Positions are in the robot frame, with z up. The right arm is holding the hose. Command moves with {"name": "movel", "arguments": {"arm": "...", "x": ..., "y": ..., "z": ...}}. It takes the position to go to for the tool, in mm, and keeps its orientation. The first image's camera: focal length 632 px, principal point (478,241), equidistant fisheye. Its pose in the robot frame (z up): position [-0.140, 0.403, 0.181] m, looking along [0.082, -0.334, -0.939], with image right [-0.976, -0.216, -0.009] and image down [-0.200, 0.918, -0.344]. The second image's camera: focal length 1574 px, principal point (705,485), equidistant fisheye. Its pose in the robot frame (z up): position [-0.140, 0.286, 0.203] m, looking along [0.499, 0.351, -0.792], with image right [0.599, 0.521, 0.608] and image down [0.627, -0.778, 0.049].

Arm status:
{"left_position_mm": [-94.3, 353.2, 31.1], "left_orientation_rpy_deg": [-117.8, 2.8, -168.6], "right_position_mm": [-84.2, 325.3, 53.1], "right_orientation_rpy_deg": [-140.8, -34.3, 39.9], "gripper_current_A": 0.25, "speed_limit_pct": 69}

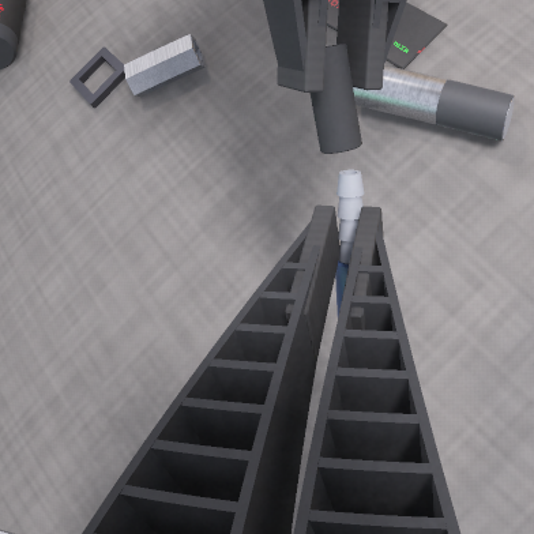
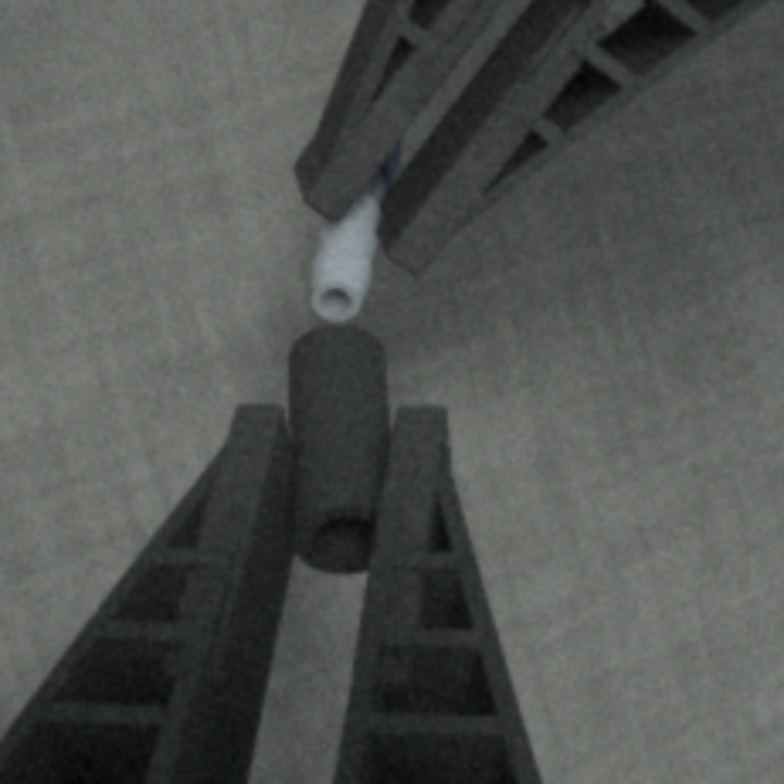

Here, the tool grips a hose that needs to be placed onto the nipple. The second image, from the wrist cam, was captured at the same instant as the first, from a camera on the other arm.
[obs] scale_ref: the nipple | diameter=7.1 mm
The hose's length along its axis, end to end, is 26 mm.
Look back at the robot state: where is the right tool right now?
[-84.2, 325.3, 53.1]
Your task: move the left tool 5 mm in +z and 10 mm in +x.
{"name": "movel", "arguments": {"arm": "left", "x": -84.3, "y": 353.2, "z": 36.1}}
